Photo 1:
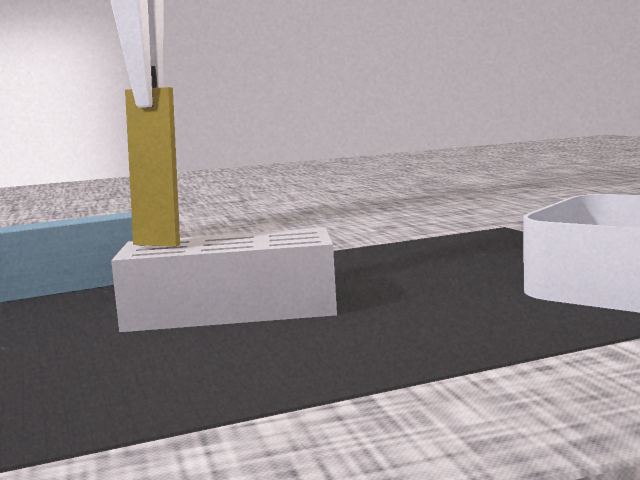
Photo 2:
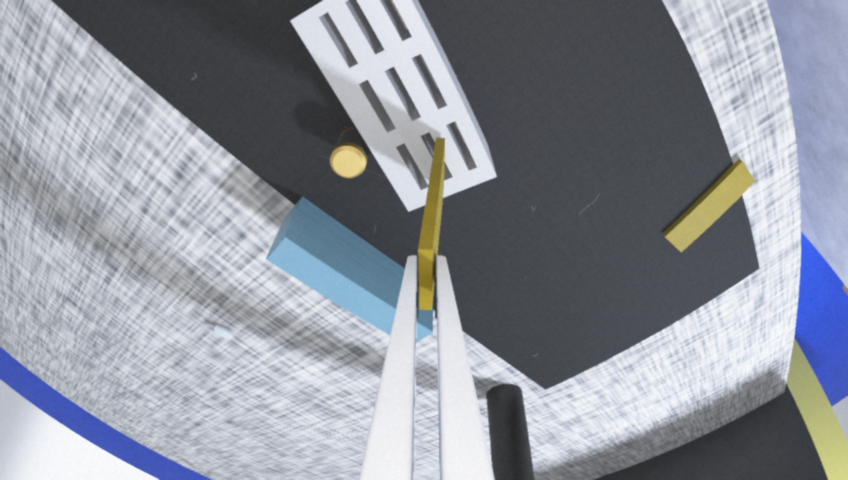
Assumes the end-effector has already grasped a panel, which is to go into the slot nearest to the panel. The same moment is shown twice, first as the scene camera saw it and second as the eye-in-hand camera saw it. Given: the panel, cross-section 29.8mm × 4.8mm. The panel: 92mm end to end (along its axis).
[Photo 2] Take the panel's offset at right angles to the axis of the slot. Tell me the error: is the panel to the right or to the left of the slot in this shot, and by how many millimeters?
To the right, 1.5 millimeters
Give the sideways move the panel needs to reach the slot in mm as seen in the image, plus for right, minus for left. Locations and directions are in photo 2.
-1.5 mm
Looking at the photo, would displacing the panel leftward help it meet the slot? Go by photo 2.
Yes
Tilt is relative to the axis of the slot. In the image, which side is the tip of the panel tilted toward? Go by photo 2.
Right
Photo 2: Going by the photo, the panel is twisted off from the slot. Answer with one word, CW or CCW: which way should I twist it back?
CCW
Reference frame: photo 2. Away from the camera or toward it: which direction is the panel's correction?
Toward the camera.
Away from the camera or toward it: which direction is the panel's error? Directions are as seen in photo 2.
Away from the camera.
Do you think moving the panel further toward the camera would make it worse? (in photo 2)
No
